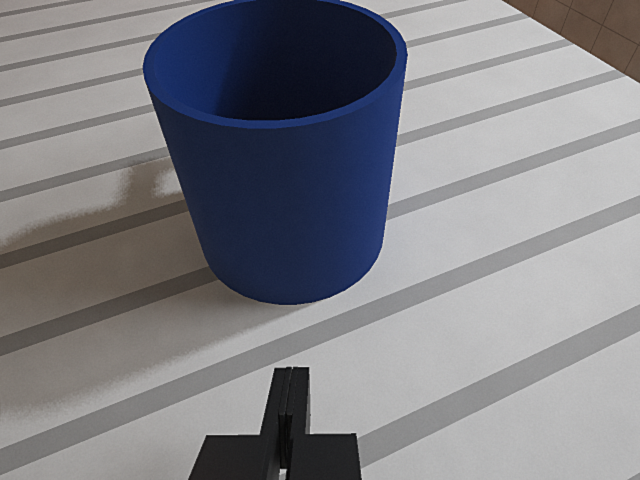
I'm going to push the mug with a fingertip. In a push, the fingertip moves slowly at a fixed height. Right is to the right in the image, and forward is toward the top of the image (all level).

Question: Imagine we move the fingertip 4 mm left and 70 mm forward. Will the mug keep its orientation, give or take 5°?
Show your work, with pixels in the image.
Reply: The push goes from (293, 390) to (290, 215).
In the image, it goes mostly up.
The center of mass is at (287, 159). Projected to the push's height, it's at (287, 164).
The push's line passes through the center of mass.
Pushing up, through the center of mass, slides it with almost no turn.
Answer: Yes
